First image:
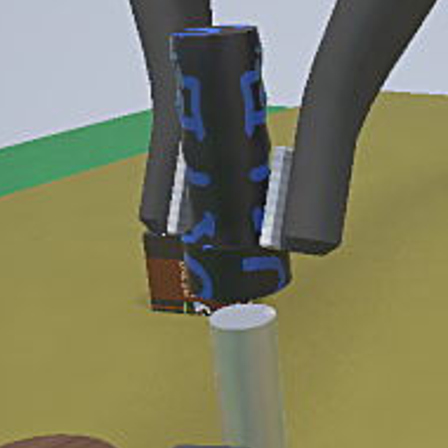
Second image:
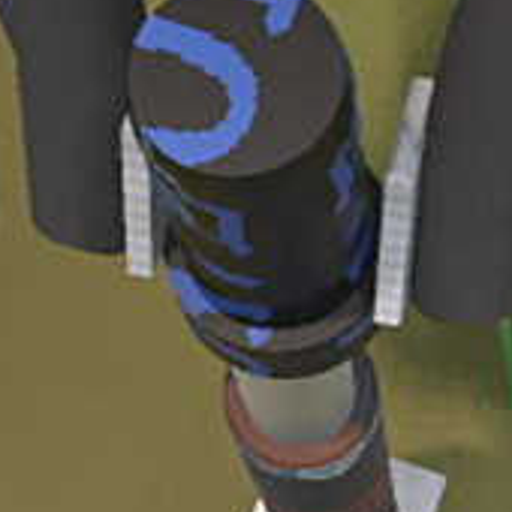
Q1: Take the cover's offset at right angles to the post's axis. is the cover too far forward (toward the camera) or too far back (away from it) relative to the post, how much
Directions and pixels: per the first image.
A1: too far forward, 7.8 mm
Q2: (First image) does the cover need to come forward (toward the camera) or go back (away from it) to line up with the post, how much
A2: back, 7.8 mm
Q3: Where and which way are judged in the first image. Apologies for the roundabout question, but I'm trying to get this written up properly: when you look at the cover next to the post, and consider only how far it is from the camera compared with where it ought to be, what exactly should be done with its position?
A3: Move it farther from the camera
